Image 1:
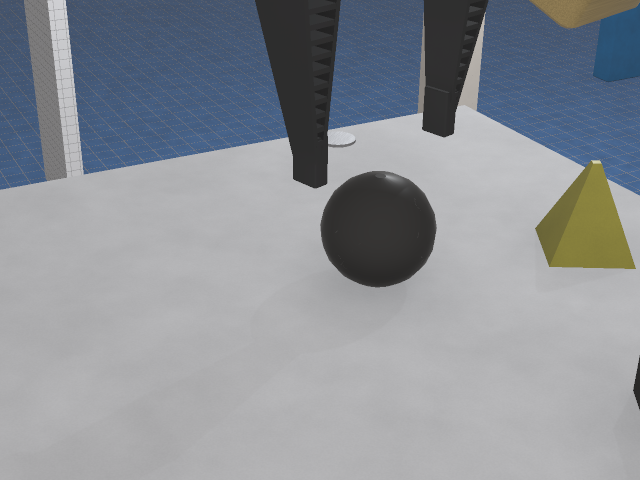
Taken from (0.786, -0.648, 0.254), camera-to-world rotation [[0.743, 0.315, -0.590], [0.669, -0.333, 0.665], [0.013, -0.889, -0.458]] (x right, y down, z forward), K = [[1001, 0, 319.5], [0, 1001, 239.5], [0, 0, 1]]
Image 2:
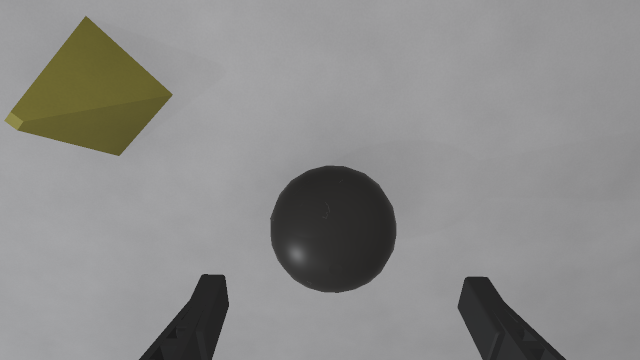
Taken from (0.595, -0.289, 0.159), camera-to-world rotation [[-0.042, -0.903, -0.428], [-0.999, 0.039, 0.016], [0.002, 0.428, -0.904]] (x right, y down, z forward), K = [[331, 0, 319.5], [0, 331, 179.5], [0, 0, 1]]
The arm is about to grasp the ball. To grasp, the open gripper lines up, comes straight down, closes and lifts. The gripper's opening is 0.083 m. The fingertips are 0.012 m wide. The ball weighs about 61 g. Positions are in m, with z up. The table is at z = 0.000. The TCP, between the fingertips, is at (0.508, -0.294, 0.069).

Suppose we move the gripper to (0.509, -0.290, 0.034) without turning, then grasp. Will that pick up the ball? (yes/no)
yes
